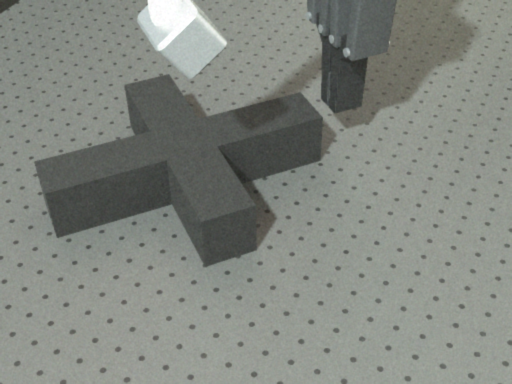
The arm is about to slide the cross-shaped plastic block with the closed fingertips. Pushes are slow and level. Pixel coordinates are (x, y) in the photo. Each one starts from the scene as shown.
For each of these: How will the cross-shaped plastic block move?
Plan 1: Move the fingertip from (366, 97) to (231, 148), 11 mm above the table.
It slides along with almost no turn.
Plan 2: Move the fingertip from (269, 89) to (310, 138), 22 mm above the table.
It slides, and turns clockwise by about 25° (seen from above).
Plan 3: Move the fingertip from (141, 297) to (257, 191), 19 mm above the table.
It slides, and turns counterclockwise by about 35° (seen from above).
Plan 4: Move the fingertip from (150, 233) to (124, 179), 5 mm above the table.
It slides, and turns clockwise by about 25° (seen from above).
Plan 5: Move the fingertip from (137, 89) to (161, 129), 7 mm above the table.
It slides along with almost no turn.
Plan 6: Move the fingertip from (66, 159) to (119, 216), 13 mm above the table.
It slides, and turns counterclockwise by about 35° (seen from above).
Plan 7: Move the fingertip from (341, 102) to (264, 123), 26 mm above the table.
It slides along with almost no turn.
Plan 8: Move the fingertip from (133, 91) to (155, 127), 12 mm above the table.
It slides along with almost no turn.
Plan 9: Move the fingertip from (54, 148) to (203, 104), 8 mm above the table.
It slides, and turns clockwise by about 35° (seen from above).
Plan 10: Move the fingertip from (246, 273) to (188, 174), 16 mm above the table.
It slides along with almost no turn.
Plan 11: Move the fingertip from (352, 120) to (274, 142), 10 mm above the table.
It slides along with almost no turn.
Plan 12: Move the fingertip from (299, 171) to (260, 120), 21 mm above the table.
It slides, and turns counterclockwise by about 20° (seen from above).
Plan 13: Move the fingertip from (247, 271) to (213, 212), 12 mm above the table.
It slides along with almost no turn.
